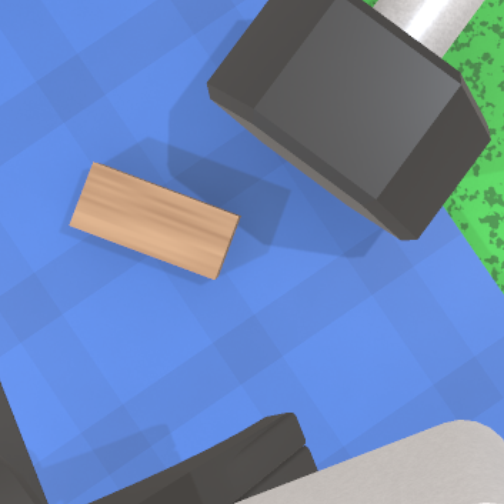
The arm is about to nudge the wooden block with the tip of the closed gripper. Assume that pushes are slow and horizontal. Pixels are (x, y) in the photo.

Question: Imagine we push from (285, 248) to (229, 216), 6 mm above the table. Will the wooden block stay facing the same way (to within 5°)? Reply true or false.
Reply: false
